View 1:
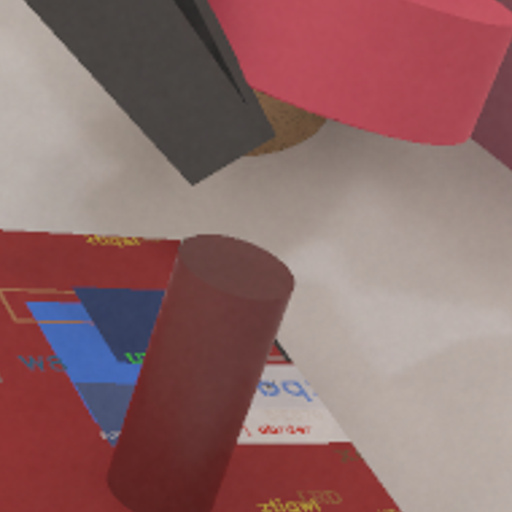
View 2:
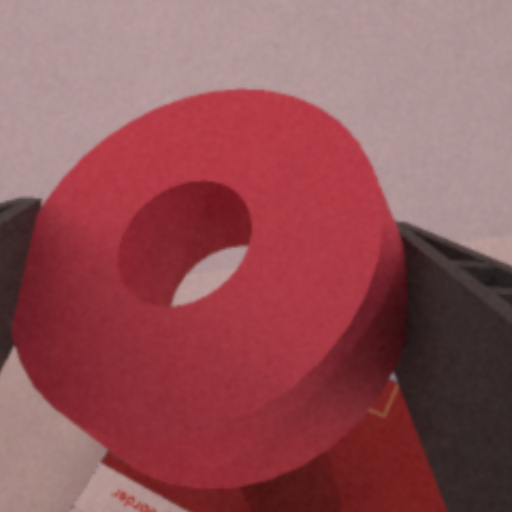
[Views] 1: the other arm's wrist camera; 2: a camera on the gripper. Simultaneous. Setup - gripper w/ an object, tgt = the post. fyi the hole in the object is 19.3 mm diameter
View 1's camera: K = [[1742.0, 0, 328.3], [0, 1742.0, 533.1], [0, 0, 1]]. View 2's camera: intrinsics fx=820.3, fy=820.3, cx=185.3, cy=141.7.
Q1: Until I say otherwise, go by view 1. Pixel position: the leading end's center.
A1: (300, 67)
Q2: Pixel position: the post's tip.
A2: (237, 266)
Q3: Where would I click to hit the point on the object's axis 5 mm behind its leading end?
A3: (312, 34)
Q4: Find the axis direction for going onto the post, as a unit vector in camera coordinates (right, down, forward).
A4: [-0.32, 0.76, 0.56]
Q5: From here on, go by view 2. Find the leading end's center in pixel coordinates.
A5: (230, 303)
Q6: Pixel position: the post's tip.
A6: (260, 409)
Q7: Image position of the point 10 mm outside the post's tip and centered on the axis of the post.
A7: (249, 382)
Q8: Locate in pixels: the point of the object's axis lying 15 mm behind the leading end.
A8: (190, 250)
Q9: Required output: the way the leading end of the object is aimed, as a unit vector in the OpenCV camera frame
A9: [0.40, 0.61, 0.69]
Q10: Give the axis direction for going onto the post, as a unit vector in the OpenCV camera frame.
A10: [0.24, 0.68, 0.69]
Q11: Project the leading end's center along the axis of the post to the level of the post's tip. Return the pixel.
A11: (269, 409)
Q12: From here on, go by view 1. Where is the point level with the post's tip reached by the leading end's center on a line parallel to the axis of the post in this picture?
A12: (231, 269)
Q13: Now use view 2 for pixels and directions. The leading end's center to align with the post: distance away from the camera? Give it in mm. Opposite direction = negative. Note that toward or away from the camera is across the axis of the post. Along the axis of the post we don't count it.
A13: 1
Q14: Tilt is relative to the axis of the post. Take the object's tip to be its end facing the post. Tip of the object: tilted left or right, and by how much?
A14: Right by 10°
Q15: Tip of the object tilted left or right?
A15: Right
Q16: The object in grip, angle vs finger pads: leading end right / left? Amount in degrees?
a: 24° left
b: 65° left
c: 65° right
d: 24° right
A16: d
